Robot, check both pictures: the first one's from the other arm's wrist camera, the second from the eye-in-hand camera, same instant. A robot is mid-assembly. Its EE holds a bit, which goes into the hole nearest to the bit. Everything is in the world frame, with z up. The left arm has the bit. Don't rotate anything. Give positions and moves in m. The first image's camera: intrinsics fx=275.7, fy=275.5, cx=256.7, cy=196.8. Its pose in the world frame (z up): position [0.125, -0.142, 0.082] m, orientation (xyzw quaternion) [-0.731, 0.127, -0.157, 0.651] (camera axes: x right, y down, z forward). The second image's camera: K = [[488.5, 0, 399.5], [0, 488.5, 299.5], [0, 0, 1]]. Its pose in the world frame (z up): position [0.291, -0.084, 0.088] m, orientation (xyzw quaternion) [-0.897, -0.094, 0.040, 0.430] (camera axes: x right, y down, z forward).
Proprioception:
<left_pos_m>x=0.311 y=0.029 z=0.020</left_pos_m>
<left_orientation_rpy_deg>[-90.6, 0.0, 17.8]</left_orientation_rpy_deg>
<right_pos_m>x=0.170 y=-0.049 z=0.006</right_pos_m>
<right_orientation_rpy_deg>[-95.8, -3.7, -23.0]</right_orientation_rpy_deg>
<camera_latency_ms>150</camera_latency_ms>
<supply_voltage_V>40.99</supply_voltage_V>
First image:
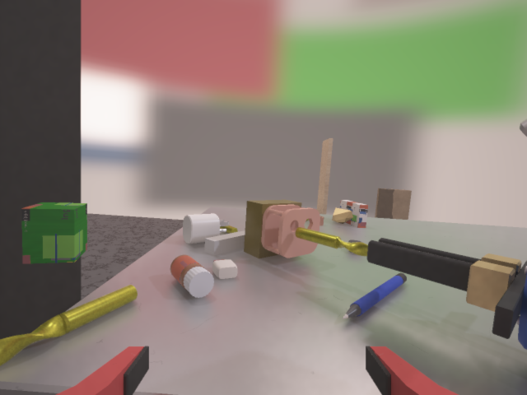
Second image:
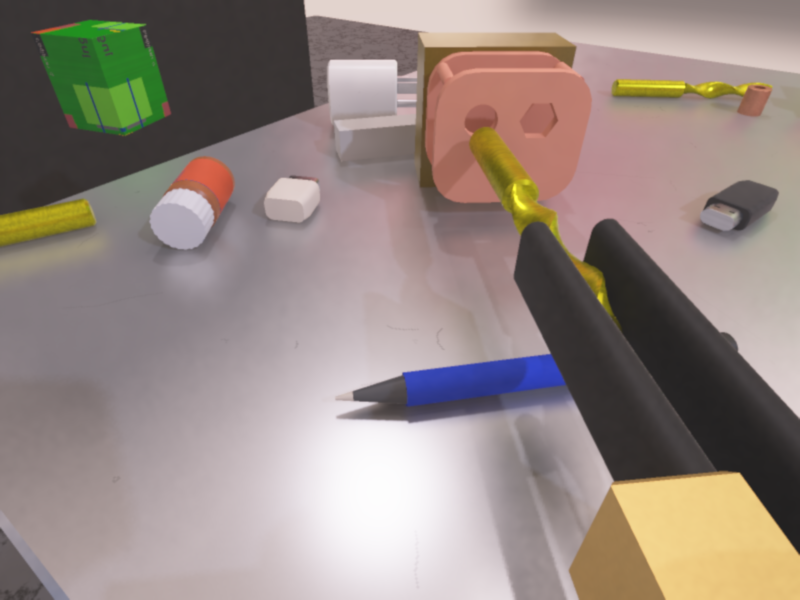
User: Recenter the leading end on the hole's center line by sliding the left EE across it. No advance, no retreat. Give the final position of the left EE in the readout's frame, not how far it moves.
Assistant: x=0.311 y=0.029 z=0.026
